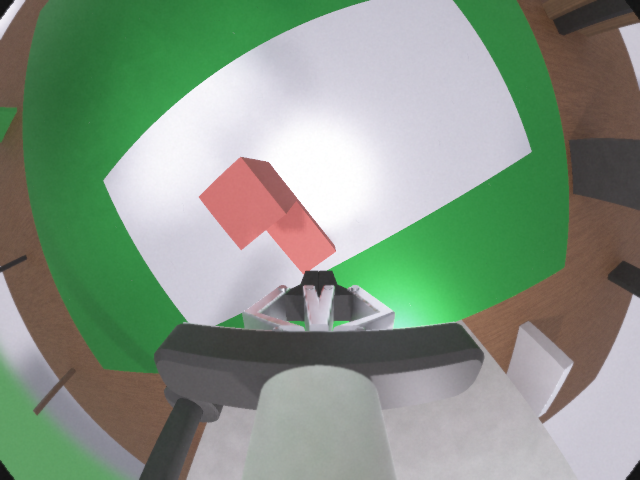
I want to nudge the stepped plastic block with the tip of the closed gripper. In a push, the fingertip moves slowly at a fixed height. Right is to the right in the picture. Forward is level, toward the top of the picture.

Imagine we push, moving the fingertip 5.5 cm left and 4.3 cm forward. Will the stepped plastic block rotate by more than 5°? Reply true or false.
true

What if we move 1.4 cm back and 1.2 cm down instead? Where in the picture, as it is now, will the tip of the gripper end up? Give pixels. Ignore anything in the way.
(318, 291)
